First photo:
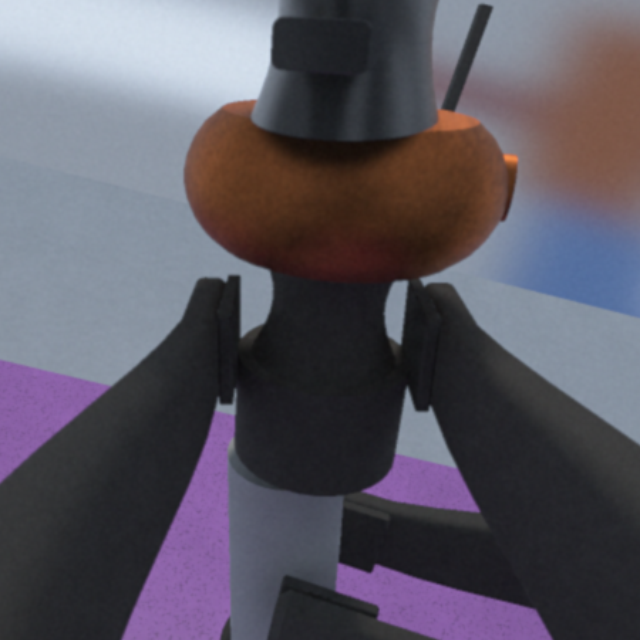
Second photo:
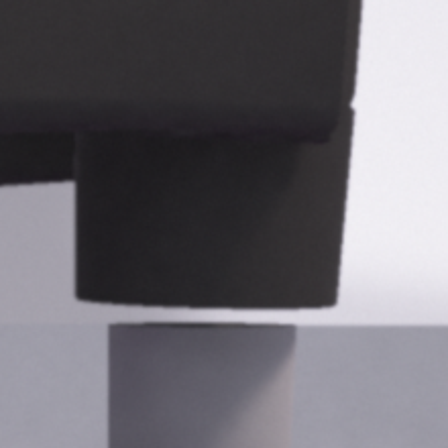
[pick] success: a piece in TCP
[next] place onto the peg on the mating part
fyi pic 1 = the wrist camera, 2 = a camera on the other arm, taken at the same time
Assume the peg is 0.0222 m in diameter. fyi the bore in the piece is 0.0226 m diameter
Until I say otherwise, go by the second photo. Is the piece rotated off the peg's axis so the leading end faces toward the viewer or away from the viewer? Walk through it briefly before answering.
If it were straight, the piece would be seen about 90° from end-on
It's seen about 87° from end-on
Its back end leans 90 - 87 = 3° toward the viewer, so its leading end points away from the viewer
So: away
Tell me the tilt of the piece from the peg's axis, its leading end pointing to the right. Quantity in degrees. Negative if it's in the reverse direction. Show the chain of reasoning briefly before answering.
Leading end at (204, 302)
10 mm back along its center line: (209, 206)
If it were straight, that would be at (206, 206)
The difference has a component of 2.3 px to the right
At about 9.22 px/mm, that's 2.3 / 9.22 = 0.2 mm
Its back end leans asin(0.2 / 10) = 1° that way, so its leading end points to the left
So: -1
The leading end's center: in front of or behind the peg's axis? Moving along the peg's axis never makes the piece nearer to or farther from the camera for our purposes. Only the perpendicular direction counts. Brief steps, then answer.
The second photo: leading end at (204, 302), peg at (201, 324)
The first photo: leading end at (313, 444), peg at (286, 451)
Let g be the gap along the axis, d the offset away from the second photo's camera, and s the offset to the right in the second photo
s ≈ 0.3 mm
In the second photo it looks 2.4 mm out along the axis: 1.0 g + 0.03 d = 2.4
In the first photo it looks 4.8 mm across the axis (right is positive): -0.97 d + 0.26 s = 4.8
Solving: g = 2.5 mm, d = -4.9 mm
So: in front
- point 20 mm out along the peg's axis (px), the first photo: (289, 357)
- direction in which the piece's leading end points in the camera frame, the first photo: [-0.04, 0.91, 0.42]
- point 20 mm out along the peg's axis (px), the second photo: (205, 139)
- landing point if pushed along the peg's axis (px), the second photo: (203, 325)
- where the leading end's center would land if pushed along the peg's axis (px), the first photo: (312, 456)
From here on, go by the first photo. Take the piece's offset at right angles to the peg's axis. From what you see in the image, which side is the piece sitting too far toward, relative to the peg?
The right
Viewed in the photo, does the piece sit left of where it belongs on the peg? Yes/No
No
